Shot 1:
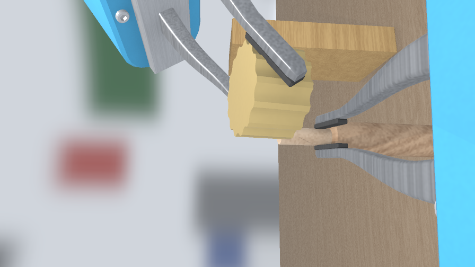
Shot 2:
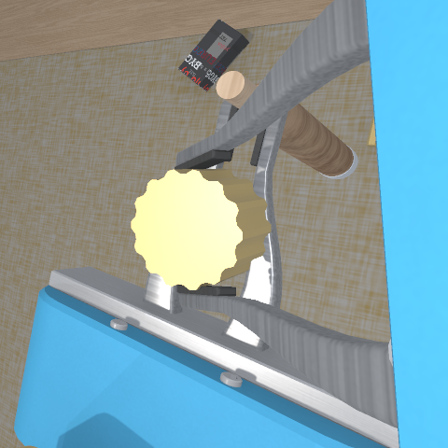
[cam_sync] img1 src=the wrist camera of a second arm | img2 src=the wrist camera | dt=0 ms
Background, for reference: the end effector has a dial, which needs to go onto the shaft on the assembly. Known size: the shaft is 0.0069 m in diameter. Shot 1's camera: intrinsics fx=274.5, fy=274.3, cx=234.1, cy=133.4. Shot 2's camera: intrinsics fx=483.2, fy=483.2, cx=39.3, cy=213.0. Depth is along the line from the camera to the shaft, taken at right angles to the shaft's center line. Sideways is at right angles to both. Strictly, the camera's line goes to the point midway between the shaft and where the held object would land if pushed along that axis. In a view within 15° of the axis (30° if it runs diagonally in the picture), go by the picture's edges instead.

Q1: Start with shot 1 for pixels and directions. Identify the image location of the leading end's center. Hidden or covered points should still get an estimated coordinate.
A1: (288, 94)
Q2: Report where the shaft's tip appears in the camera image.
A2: (279, 135)
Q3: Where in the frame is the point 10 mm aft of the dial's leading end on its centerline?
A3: (254, 91)
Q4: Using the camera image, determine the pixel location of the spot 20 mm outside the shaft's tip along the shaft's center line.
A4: (229, 134)
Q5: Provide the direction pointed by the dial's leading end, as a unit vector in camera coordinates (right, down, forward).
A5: [0.96, 0.06, 0.28]
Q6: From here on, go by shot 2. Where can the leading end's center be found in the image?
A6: (213, 223)
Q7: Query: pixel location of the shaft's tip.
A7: (230, 84)
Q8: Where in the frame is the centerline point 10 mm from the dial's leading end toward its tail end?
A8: (191, 227)
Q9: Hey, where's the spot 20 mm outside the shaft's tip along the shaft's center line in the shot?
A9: (192, 58)
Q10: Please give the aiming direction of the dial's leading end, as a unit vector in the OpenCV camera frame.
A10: [0.71, -0.08, 0.70]
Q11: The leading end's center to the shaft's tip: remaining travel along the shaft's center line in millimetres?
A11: 6.7 mm
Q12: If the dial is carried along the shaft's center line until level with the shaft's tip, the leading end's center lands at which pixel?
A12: (225, 225)
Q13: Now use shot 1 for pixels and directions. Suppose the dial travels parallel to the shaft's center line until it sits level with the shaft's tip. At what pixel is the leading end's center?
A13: (311, 95)
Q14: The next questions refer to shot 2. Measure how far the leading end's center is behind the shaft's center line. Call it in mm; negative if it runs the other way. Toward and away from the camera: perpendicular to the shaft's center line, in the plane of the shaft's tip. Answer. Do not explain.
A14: -16.3
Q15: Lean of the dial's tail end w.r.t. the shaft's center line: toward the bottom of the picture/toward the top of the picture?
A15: Down
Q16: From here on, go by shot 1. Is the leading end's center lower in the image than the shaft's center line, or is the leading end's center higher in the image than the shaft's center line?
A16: Higher
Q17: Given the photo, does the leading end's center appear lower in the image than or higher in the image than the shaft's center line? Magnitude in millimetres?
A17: 13.6 mm higher
